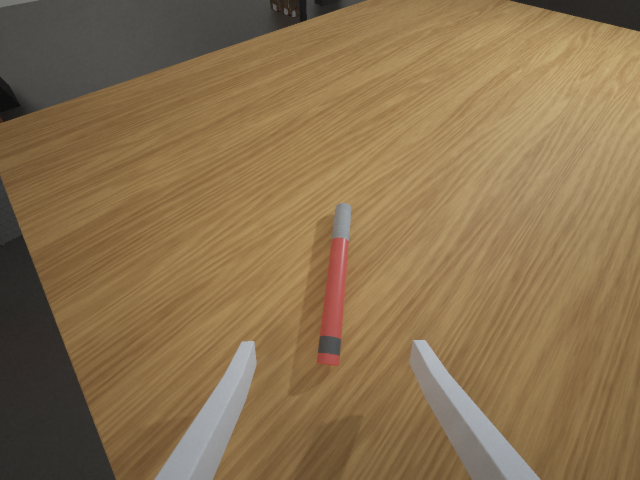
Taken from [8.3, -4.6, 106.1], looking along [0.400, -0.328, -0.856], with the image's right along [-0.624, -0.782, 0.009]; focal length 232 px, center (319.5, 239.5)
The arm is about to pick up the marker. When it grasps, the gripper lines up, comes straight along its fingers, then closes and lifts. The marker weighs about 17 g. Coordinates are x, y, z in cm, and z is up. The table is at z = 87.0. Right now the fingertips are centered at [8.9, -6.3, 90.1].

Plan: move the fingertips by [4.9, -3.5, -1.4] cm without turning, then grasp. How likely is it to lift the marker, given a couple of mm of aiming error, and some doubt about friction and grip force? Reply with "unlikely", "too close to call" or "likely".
too close to call

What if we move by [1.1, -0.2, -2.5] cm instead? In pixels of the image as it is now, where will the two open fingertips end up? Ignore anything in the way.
[258, 341] and [389, 340]
